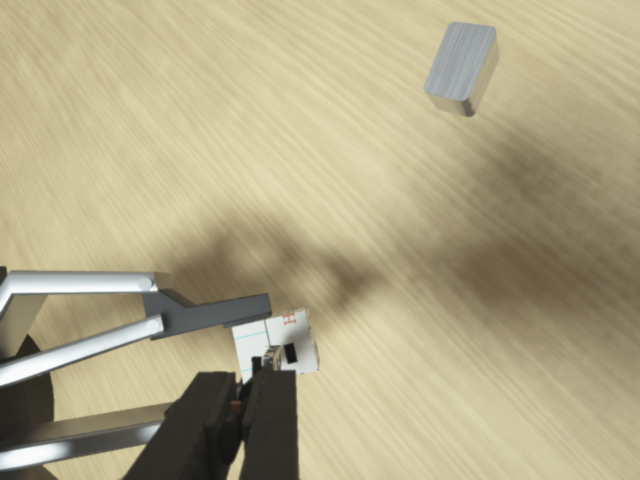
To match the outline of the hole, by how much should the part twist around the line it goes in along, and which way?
Anticlockwise, 12°.
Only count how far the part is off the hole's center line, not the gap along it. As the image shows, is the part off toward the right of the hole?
No
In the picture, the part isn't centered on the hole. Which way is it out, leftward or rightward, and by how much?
Leftward, 4.0 mm
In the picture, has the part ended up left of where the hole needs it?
Yes
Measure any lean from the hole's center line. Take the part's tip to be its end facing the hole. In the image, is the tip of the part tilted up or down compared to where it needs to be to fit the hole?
up
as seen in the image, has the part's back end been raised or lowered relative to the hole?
it's been lowered.
